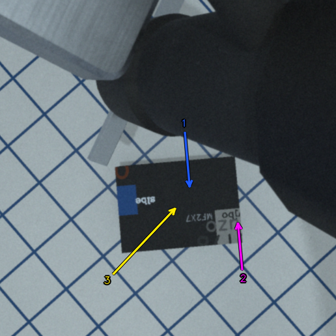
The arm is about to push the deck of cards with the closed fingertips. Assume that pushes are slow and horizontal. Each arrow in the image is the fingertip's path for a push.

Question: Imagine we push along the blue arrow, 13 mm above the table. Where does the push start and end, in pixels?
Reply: From (184, 132) to (189, 186)

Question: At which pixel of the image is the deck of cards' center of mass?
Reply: (178, 202)

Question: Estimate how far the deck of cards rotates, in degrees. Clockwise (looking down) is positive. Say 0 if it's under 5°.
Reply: 19
